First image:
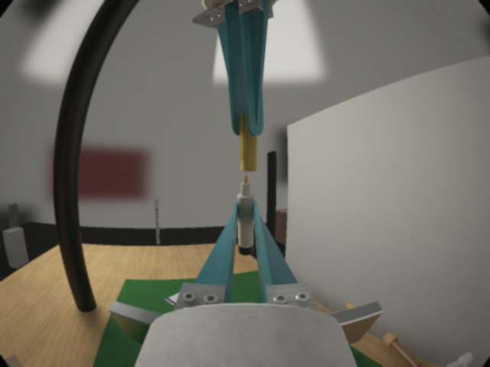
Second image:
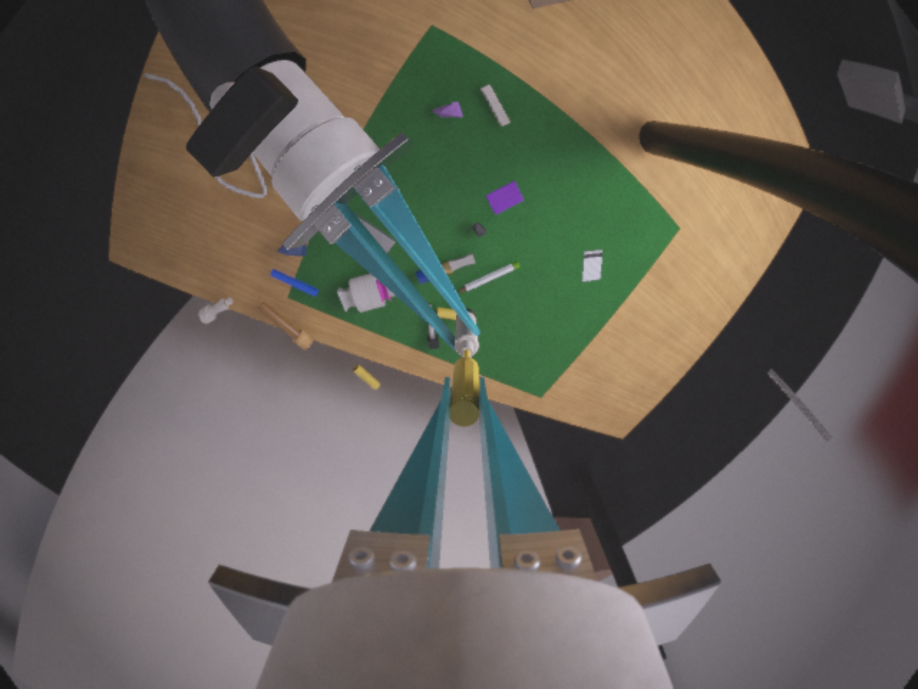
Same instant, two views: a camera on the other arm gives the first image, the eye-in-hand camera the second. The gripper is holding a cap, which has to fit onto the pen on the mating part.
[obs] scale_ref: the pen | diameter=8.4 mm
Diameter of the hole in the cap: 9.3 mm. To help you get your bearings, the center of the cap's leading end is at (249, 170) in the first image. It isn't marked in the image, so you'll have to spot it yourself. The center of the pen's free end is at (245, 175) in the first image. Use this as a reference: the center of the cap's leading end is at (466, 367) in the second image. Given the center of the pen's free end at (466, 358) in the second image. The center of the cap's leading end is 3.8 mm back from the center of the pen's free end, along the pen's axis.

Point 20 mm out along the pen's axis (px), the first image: (245, 151)
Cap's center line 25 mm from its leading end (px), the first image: (249, 140)
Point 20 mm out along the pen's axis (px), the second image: (467, 374)
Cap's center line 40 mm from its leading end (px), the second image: (464, 405)
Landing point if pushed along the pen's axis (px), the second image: (466, 364)
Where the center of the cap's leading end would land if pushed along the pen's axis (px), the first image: (249, 174)

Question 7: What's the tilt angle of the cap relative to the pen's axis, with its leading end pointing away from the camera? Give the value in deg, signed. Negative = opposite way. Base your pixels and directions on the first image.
1.1

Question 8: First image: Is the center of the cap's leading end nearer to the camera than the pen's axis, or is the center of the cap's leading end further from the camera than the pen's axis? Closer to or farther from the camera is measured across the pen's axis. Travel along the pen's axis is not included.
Further

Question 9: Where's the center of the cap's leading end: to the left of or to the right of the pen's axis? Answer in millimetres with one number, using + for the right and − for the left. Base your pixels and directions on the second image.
-0.4

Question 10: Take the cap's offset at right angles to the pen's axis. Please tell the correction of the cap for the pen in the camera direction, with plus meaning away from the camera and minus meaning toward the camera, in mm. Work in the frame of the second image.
-4.1 mm
